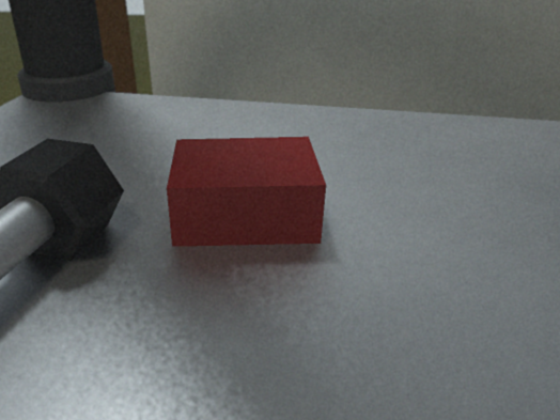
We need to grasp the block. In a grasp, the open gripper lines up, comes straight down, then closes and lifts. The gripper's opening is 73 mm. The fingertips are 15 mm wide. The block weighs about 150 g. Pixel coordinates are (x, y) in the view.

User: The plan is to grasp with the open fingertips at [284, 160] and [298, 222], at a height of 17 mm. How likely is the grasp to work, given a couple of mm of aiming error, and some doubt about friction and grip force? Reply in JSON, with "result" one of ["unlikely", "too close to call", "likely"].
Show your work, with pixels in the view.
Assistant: Way in: clear.
The fingers overlap it by 17 mm from their tips.
Width at the pads: 61 mm
Once gripped, the pads press on it head-on.
Weight: about 150 g
Center of mass: [244, 188], 26 mm horizontally from the middle of where it's gripped
The pads can hold that.
Answer: {"result": "likely"}
